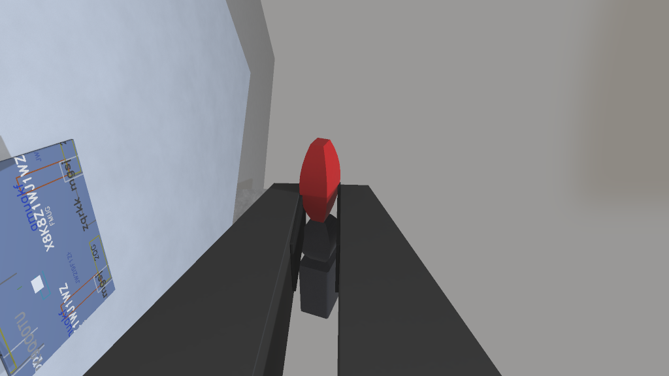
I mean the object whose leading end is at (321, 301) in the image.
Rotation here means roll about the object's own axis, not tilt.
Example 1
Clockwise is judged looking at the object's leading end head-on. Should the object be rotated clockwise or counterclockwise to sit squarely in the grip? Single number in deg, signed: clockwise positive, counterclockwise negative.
19
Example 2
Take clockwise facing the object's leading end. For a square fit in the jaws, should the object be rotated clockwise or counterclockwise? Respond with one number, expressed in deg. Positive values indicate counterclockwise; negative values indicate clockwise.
-19
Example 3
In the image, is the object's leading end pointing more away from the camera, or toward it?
Away
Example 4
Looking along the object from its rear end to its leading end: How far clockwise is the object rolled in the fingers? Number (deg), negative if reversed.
19
